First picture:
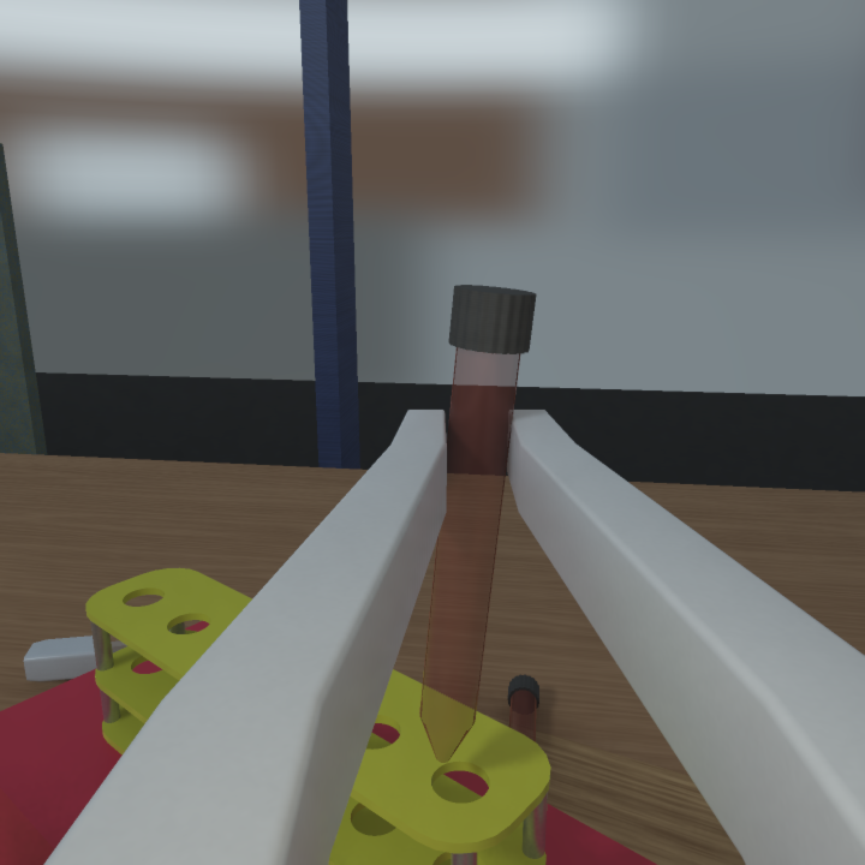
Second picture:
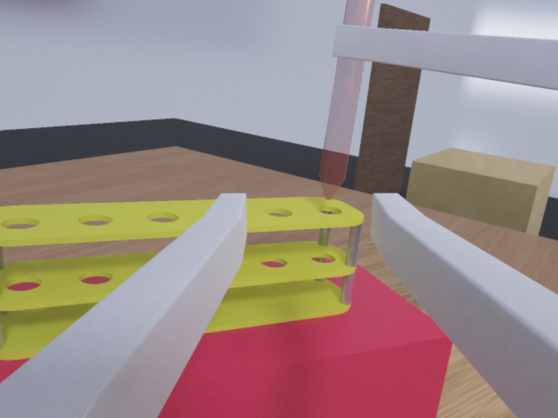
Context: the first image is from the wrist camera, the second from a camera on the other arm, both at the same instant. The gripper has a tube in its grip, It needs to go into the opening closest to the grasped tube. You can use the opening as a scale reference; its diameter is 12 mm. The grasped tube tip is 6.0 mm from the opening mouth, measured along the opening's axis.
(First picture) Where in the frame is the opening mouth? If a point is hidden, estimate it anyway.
(460, 781)
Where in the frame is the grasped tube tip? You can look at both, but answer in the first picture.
(442, 758)
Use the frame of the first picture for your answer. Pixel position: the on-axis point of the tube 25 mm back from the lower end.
(455, 648)
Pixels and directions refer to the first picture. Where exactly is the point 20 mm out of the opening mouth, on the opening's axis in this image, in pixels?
(461, 696)
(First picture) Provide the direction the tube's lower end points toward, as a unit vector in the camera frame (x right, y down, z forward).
[-0.09, 0.96, 0.27]
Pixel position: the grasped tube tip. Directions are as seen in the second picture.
(328, 199)
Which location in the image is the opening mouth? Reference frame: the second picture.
(328, 210)
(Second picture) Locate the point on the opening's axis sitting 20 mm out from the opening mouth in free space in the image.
(334, 166)
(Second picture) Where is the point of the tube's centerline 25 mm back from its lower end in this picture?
(337, 142)
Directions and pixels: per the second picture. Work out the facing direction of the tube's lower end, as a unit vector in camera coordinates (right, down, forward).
[-0.14, 0.97, 0.21]
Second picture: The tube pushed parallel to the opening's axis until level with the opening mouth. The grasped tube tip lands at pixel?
(326, 212)
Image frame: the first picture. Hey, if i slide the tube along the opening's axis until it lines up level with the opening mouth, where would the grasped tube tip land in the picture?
(442, 783)
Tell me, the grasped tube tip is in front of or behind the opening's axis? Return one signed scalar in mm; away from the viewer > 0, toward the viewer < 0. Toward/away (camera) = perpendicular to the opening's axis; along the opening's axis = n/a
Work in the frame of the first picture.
-0.5
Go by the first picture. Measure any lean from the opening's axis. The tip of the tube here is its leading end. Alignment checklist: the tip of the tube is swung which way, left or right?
left
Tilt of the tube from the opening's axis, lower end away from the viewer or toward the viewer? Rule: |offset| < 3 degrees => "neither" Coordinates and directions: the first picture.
neither
